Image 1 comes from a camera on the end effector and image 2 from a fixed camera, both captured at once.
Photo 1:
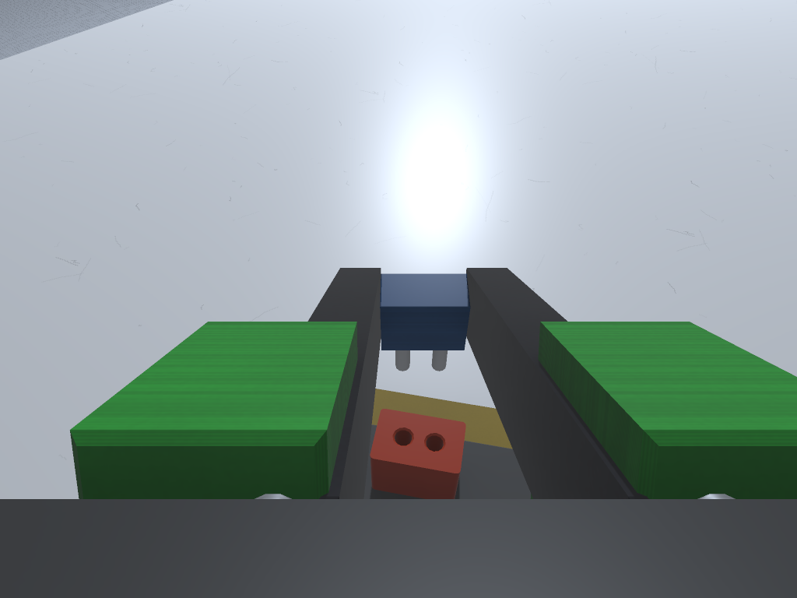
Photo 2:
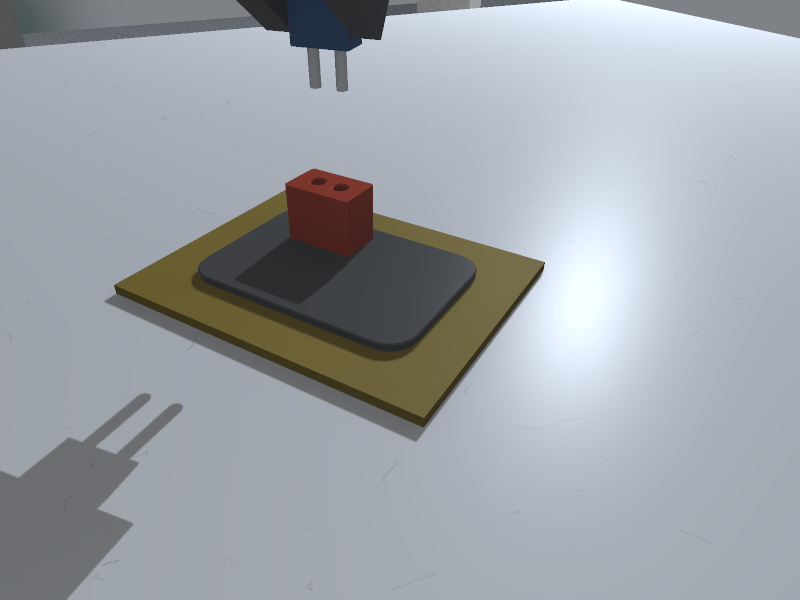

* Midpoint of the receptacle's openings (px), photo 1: (419, 439)
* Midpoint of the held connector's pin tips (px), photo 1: (420, 365)
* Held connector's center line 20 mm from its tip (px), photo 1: (422, 327)
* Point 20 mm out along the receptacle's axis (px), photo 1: (421, 411)
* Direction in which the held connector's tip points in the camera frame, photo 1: [0.00, 0.66, 0.75]
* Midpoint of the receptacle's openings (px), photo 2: (329, 184)
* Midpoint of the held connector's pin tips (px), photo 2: (328, 88)
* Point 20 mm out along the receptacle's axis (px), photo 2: (327, 140)
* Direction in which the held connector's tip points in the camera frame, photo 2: [-0.01, 0.82, 0.57]
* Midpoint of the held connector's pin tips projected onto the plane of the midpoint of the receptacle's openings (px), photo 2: (332, 179)
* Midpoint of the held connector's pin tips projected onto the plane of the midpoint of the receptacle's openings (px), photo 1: (416, 426)
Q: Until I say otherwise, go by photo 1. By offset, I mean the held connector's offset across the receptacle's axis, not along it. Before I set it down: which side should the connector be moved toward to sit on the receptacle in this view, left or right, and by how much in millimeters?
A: Right, 1.4 millimeters
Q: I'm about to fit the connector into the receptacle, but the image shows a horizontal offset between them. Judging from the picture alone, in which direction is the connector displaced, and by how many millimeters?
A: Left, 1.4 mm.
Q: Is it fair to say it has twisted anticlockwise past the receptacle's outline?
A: Yes
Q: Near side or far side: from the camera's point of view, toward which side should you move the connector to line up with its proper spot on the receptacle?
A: Near side
